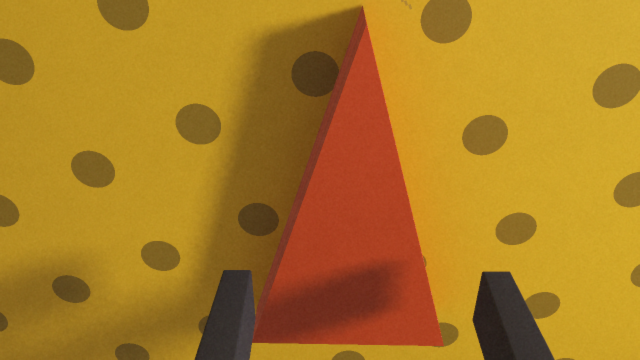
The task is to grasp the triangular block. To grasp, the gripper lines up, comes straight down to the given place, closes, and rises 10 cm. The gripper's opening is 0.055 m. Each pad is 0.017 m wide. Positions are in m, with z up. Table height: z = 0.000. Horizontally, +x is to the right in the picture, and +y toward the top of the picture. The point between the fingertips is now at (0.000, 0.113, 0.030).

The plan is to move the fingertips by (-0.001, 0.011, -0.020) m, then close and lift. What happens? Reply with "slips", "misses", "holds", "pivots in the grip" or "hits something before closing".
holds

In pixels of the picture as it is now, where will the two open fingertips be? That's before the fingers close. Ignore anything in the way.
(256, 211) and (463, 212)

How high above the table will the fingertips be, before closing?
0.010 m

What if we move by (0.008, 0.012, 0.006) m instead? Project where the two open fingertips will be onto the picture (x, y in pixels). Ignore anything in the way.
(283, 276) and (526, 277)

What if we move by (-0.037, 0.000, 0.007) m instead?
(92, 316) and (325, 318)
